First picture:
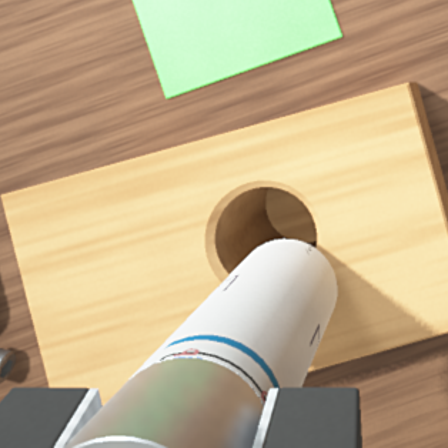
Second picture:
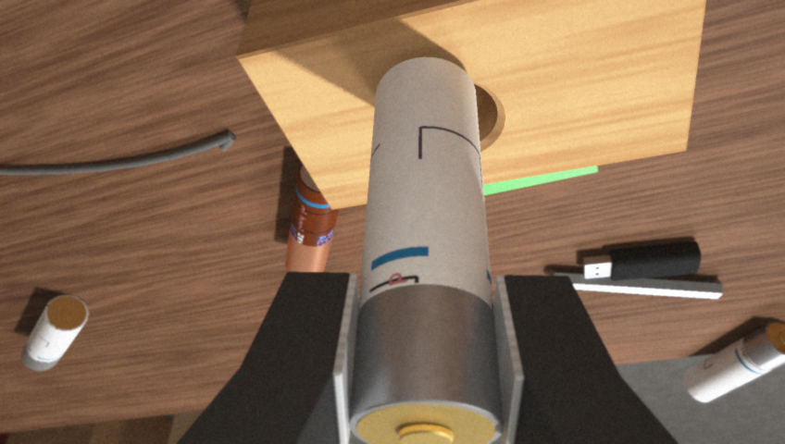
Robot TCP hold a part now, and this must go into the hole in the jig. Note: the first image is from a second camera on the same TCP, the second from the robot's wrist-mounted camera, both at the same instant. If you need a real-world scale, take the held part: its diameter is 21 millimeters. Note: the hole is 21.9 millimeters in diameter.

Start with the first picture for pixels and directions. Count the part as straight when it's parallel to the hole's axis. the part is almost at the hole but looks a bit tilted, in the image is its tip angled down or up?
its tip is angled up.
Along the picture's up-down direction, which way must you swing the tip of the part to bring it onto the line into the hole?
Downward
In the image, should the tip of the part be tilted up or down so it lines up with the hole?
down
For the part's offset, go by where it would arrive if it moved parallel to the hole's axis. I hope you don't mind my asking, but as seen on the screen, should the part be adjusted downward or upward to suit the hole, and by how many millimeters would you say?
Upward, 9.5 mm
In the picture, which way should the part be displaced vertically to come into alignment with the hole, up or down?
Up
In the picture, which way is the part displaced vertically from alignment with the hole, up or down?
Down
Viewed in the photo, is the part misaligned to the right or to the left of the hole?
Right
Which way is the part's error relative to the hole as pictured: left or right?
Right
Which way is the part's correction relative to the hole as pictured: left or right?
Left
